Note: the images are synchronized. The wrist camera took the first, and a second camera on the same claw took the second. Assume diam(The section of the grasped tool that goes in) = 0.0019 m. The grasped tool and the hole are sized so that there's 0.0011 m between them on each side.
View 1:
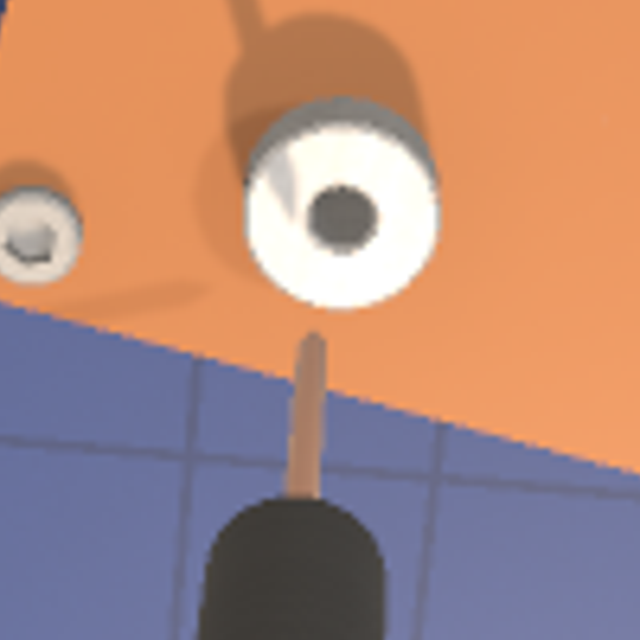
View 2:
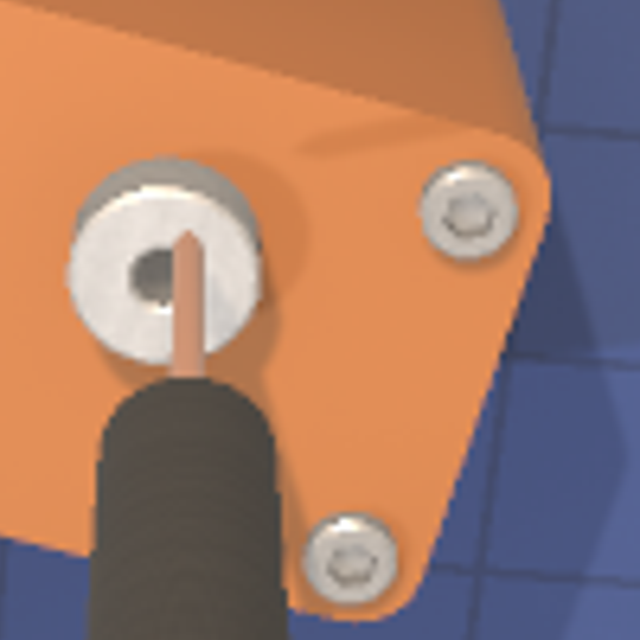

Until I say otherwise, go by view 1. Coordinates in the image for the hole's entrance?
x=341, y=219

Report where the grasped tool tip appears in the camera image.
x=313, y=330

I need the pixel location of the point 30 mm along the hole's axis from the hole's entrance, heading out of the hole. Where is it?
x=341, y=408

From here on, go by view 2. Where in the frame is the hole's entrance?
x=164, y=280

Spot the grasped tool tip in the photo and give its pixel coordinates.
x=188, y=231

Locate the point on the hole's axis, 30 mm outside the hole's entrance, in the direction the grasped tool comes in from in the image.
x=148, y=502

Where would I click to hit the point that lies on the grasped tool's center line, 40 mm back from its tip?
x=187, y=529

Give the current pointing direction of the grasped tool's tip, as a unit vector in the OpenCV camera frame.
[-0.03, -0.29, 0.96]

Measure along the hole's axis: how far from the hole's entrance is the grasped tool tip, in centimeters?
0.5 cm

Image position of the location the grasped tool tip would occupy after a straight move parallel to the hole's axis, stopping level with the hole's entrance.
x=189, y=201

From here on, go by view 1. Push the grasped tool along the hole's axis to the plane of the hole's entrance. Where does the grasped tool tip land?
x=314, y=301

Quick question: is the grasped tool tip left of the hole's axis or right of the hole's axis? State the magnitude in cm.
left, 0.2 cm

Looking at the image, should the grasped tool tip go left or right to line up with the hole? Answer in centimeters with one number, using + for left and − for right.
-0.2

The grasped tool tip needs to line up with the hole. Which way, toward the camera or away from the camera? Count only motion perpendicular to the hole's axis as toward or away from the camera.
toward
